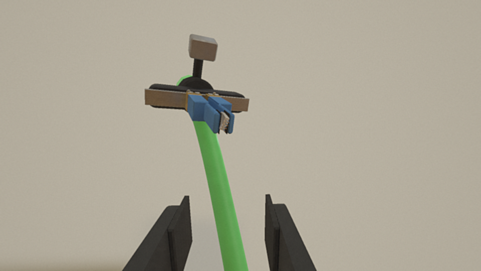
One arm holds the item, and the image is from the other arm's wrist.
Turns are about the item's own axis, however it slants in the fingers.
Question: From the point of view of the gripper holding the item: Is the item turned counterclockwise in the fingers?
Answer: Yes
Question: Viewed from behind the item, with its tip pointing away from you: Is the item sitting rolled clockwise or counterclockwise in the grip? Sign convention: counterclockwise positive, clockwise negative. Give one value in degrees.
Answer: 16
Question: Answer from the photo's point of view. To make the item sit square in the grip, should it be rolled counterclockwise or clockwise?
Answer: Counterclockwise
